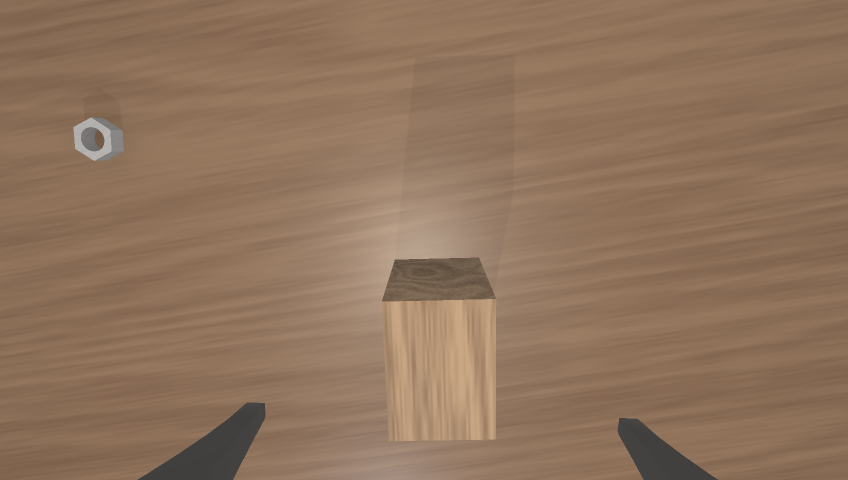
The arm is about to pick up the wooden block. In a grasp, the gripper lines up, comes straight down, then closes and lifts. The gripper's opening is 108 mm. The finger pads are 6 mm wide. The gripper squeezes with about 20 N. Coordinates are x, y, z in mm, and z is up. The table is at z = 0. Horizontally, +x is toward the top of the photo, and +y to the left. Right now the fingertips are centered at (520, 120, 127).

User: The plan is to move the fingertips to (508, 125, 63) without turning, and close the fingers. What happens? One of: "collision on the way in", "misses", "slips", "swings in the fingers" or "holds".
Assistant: holds

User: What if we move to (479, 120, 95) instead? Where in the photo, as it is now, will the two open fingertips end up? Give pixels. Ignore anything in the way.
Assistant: (301, 458) and (576, 470)

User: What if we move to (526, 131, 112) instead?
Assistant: (246, 366) and (567, 379)

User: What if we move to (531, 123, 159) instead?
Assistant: (198, 442) and (661, 462)

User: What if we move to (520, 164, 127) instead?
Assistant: (121, 408) and (472, 423)

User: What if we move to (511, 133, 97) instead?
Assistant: (261, 385) and (549, 397)
